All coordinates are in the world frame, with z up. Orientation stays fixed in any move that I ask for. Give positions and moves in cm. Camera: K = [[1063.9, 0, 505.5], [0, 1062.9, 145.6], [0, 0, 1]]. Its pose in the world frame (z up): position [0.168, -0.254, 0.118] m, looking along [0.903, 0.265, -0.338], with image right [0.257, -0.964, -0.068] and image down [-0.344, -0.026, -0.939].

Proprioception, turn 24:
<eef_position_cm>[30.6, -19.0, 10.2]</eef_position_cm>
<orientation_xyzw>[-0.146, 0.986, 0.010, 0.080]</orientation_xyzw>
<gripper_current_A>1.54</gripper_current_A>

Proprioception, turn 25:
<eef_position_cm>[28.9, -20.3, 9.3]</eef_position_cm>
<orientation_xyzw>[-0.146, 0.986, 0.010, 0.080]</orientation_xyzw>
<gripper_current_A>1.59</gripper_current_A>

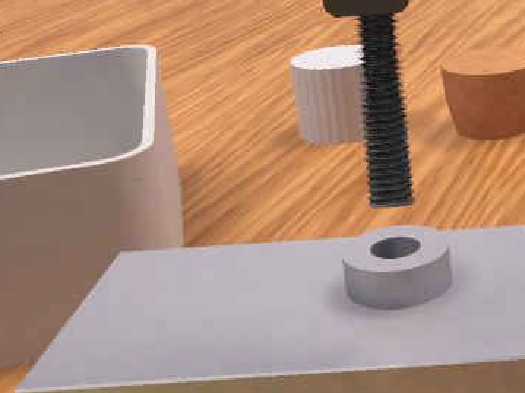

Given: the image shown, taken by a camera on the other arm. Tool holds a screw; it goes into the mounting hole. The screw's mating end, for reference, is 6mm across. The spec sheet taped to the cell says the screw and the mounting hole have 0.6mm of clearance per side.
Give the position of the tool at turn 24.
[30.6, -19.0, 10.2]

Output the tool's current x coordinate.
28.9 cm
